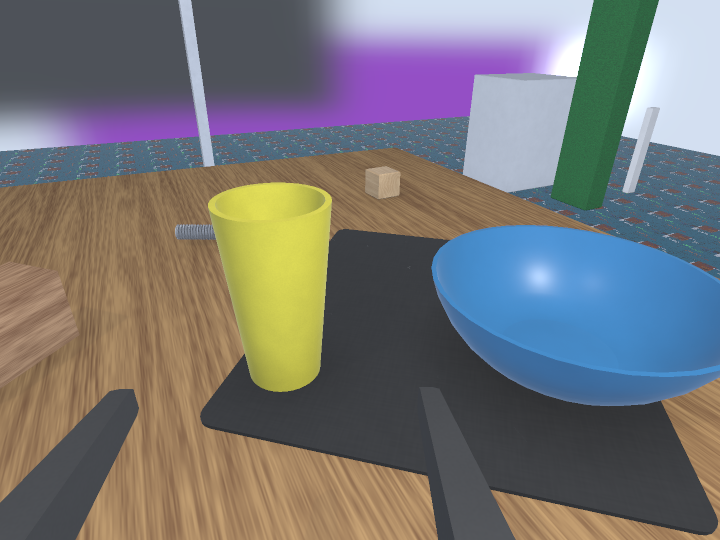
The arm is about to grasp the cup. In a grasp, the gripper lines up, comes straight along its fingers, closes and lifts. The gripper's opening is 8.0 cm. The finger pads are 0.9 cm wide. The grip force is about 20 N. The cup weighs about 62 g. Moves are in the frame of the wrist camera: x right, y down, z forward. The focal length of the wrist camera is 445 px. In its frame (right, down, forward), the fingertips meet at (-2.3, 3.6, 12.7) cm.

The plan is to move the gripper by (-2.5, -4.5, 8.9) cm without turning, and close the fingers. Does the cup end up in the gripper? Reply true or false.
false

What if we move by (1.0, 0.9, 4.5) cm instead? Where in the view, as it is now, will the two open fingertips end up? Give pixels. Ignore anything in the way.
(219, 388) and (427, 386)

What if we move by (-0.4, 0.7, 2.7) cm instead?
(163, 396) and (396, 394)

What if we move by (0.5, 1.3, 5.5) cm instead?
(215, 390) and (412, 389)
